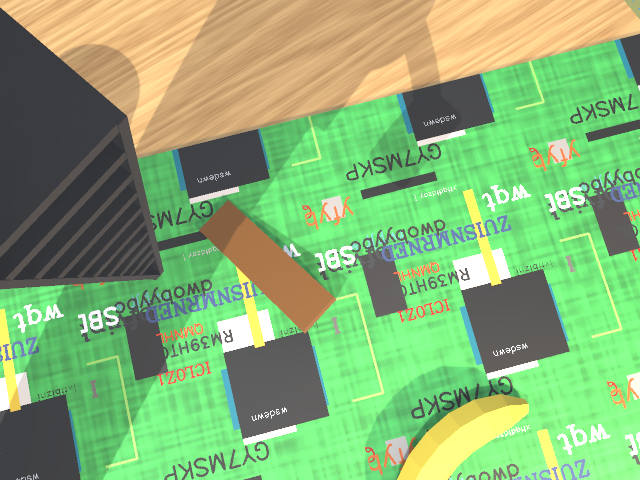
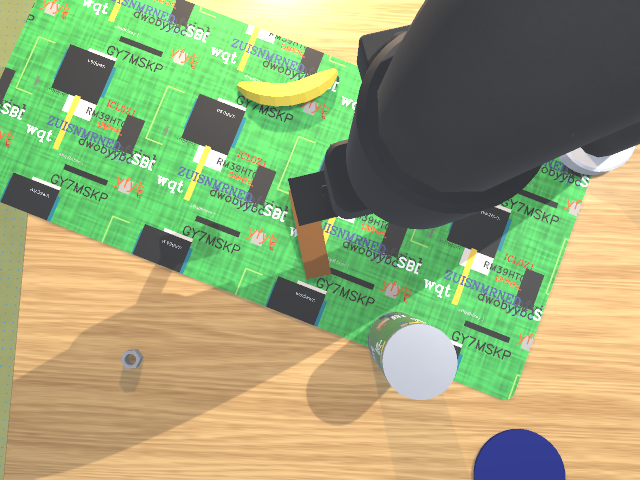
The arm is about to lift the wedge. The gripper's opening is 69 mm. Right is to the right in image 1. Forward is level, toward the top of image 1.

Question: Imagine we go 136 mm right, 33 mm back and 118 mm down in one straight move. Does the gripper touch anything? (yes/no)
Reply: no
